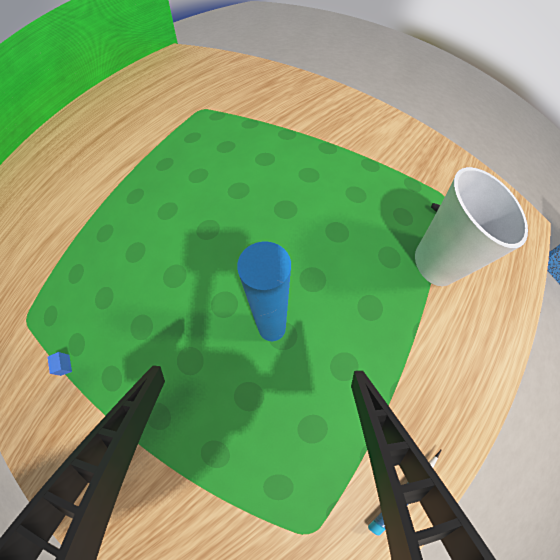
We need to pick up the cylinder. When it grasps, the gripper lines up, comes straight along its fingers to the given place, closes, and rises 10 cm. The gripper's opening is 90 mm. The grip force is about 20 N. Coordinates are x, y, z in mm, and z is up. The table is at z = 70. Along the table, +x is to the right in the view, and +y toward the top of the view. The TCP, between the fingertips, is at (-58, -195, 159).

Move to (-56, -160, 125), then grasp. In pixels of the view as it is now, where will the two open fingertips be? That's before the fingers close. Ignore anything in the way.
(192, 320) and (337, 322)

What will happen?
It slips out as the fingers close.

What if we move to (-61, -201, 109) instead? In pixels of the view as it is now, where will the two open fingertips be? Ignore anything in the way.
(188, 386) and (327, 390)

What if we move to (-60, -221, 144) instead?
(168, 421) and (342, 428)
